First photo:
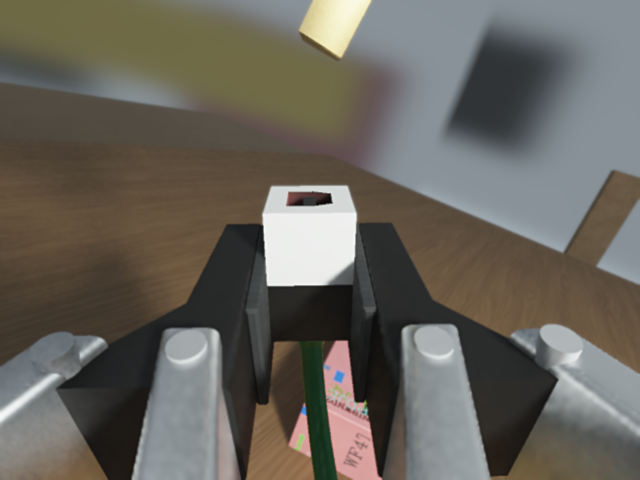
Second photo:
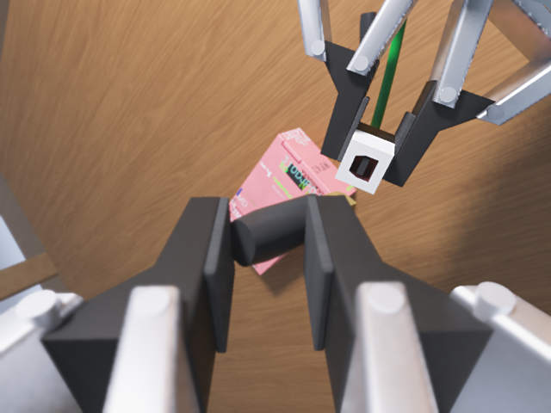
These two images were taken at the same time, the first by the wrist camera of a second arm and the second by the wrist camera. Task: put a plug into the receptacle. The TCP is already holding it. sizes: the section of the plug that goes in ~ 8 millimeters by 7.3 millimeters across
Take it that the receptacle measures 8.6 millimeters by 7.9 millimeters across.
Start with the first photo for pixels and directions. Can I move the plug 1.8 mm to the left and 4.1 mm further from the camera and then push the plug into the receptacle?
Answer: No. That move goes the wrong way. Swing the plug's back end 29° to the left and 3° nearer to the camera, pivoting on its tip. Roll it 3° anticlockwise, as seen from its back end. Shift the plug 1.8 mm to the left and 4.1 mm nearer to the camera. Then guide it straight in.
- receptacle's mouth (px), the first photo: [309, 198]
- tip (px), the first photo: [319, 48]
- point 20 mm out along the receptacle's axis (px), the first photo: [308, 74]
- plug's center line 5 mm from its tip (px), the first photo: [335, 17]
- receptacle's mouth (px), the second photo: [362, 167]
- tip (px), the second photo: [342, 205]
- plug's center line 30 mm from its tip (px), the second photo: [263, 234]
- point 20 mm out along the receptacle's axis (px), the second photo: [355, 191]
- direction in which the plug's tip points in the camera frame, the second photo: [0.73, -0.23, 0.64]
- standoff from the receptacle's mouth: 23.7 mm
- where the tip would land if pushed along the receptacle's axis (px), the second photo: [352, 175]
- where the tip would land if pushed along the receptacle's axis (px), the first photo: [319, 191]
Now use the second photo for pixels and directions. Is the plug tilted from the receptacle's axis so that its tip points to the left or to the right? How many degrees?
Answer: right, 29°
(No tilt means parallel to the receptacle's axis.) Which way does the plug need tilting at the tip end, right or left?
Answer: Left
